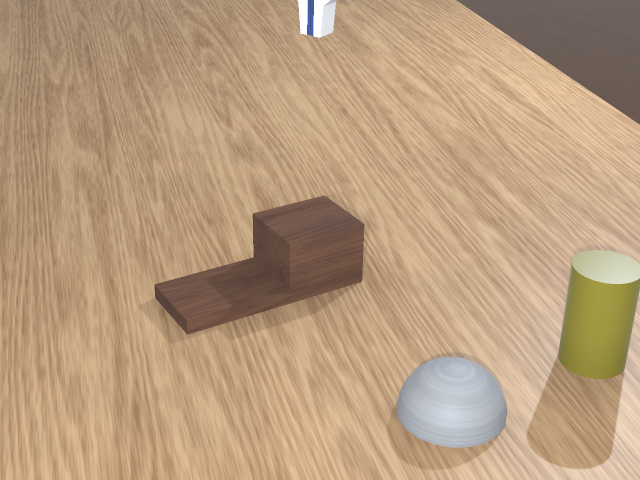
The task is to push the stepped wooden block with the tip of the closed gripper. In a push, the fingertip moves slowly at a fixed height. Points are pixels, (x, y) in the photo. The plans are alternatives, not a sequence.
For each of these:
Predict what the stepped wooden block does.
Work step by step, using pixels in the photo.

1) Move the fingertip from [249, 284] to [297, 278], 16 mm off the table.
Center of mass: [288, 258]
Looking along the push, its line passes 24 mm right of the center of mass.
Pushing on the right turns it counterclockwise.
Answer: It slides, and turns counterclockwise by about 25° (seen from above).

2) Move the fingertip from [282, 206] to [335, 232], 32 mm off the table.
Center of mass: [288, 258]
Looking along the push, its line passes 41 mm left of the center of mass.
Pushing on the left turns it clockwise.
Answer: It slides, and turns clockwise by about 30° (seen from above).

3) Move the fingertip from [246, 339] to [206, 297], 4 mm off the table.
Center of mass: [288, 258]
Looking along the push, its line passes 68 mm left of the center of mass.
Pushing on the left turns it clockwise.
Answer: It slides, and turns clockwise by about 25° (seen from above).
